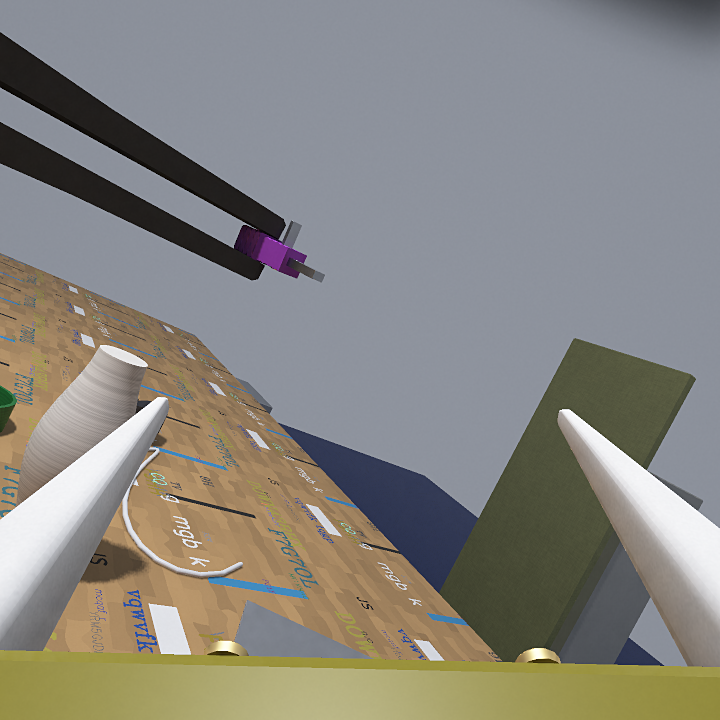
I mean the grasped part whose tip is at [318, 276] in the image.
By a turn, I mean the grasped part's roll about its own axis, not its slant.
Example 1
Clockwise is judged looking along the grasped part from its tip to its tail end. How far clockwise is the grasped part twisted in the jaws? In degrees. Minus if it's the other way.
-6

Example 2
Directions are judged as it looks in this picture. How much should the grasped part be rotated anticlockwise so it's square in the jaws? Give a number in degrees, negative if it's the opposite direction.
-6
